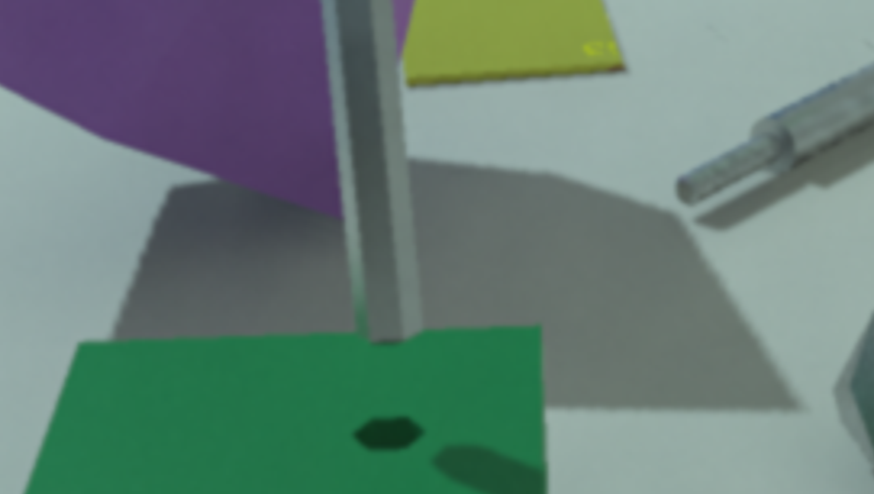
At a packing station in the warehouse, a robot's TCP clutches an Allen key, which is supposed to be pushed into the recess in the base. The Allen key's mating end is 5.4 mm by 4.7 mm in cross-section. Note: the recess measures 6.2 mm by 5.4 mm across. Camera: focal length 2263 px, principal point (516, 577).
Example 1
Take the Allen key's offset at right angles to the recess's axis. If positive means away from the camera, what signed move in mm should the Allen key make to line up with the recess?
-1 mm
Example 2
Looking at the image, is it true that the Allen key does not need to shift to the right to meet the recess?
Yes
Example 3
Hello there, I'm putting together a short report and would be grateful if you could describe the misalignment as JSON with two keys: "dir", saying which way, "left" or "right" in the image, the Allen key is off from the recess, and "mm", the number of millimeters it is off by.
{"dir": "right", "mm": 1}
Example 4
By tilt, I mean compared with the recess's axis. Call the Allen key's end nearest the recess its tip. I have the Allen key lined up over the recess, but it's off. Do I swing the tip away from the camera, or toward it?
Away from the camera.
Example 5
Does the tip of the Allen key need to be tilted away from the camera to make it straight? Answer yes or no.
yes
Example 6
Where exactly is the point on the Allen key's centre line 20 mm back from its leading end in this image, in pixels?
(365, 86)
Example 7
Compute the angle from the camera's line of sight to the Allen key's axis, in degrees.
74 degrees
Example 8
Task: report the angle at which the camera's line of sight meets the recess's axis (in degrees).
60 degrees
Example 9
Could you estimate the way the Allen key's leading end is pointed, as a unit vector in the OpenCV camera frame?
[0.07, 0.92, 0.38]
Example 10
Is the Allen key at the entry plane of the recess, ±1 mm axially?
No
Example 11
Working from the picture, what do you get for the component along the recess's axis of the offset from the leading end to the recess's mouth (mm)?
8 mm
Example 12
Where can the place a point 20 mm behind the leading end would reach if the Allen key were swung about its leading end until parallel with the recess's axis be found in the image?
(370, 100)
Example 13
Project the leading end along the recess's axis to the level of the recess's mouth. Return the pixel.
(397, 425)
